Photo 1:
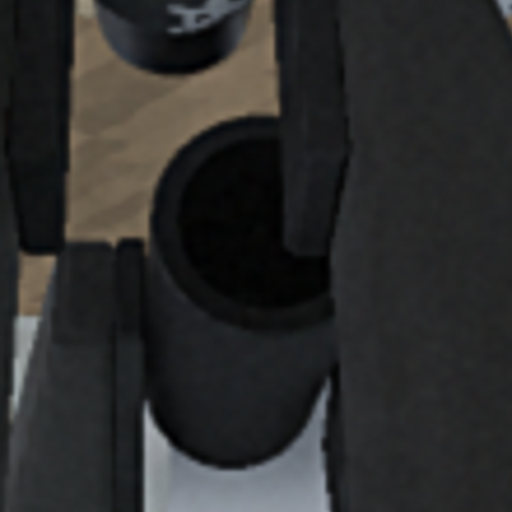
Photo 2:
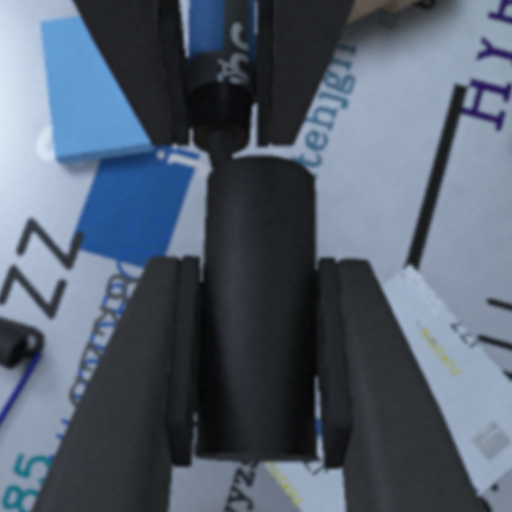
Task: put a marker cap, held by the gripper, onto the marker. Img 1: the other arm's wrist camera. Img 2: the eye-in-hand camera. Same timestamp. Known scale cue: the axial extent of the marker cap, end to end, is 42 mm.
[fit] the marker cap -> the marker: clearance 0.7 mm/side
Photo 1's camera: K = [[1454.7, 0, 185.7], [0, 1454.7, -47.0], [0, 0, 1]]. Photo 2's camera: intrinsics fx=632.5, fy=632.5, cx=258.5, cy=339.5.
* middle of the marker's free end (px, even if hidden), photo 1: (172, 42)
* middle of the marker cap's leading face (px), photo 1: (267, 220)
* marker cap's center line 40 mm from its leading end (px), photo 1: (231, 374)
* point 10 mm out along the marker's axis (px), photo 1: (171, 103)
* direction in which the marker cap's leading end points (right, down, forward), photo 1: [0.04, -0.52, -0.85]
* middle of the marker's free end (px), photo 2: (220, 166)
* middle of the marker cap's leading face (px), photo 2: (261, 182)
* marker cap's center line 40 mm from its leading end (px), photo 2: (255, 446)
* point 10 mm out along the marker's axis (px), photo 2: (219, 220)
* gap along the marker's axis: 8 mm
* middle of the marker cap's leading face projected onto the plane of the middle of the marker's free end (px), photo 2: (261, 134)
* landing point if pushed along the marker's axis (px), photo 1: (276, 176)

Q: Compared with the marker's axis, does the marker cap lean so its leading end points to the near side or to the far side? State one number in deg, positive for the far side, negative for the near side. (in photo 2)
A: 1

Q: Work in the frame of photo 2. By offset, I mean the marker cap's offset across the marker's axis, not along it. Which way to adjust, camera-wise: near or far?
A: Far.

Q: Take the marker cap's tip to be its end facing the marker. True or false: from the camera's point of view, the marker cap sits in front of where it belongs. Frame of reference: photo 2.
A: True
